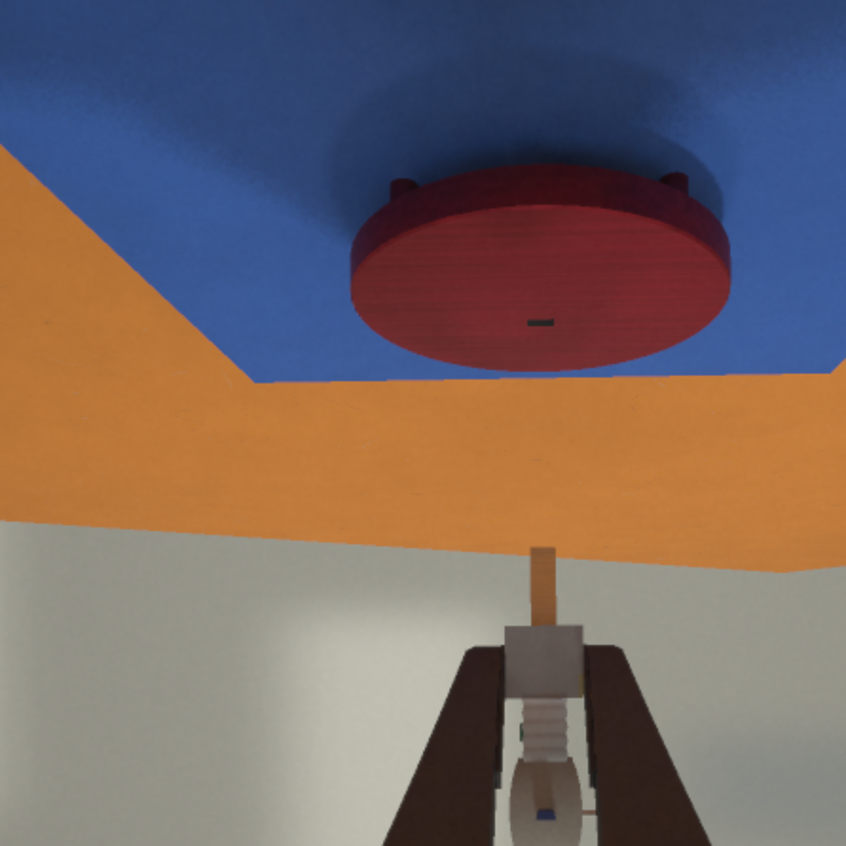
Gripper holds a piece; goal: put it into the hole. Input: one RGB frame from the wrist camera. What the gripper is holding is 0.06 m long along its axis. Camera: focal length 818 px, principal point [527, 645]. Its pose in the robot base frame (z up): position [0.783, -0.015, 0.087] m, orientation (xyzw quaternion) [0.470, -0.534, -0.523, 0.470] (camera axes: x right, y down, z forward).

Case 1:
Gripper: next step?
It's lined up and straight, so push it straight in.
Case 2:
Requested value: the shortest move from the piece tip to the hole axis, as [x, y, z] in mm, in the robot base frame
[0.0, 0.0, 0.0]
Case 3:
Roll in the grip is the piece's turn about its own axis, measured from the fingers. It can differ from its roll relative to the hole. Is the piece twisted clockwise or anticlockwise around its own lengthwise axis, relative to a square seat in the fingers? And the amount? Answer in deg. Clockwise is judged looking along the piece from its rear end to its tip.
Hard to tell from this view: somewhere between 17 deg clockwise and 18 deg anticlockwise. A closer look or another angle would help.
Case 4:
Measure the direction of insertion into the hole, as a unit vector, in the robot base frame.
[0.00, 0.00, -1.00]
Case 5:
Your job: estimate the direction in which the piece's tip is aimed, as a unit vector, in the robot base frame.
[0.00, 0.00, -1.00]
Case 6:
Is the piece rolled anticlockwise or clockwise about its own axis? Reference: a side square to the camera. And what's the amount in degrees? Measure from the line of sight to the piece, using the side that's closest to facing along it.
Unclear from this view: probably between 27 deg clockwise and 8 deg anticlockwise. I'd look again from closer, or from another side.
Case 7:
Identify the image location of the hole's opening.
[540, 322]
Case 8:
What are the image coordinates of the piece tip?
[542, 548]
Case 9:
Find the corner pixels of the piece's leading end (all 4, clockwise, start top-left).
[530, 547], [555, 547], [555, 549], [530, 549]
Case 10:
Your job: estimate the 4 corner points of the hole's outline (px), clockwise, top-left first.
[526, 319], [554, 319], [553, 325], [527, 326]
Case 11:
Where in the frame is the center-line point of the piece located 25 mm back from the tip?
[544, 676]
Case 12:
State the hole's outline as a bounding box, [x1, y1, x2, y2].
[526, 319, 554, 326]
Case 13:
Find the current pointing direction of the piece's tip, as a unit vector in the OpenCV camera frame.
[-0.01, -1.00, 0.01]
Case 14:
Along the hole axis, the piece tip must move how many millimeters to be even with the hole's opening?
44.2 mm
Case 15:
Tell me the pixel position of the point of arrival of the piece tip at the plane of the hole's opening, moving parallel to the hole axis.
[540, 322]
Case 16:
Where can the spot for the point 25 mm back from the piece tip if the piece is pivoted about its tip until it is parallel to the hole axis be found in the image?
[544, 676]
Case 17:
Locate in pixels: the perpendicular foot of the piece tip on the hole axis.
[542, 548]
